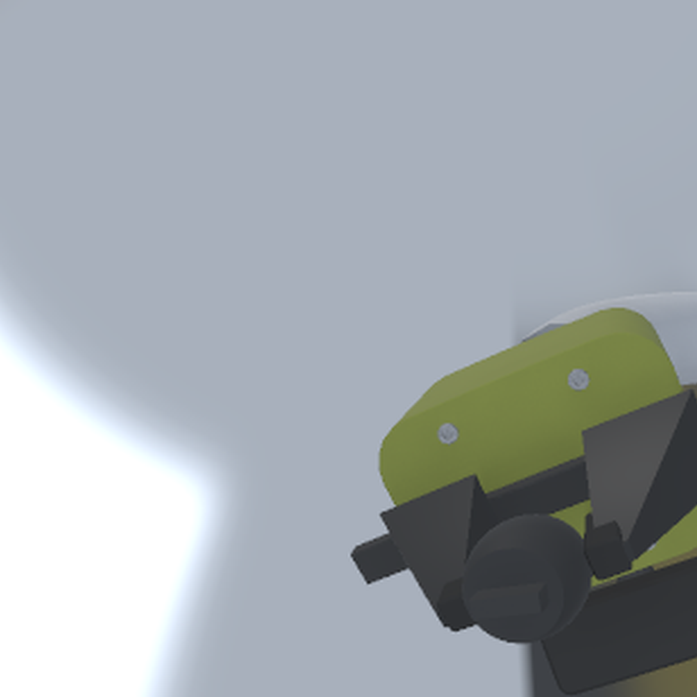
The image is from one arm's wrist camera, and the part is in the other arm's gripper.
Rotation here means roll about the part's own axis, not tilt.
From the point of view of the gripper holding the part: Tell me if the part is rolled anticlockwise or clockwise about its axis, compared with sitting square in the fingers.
Anticlockwise
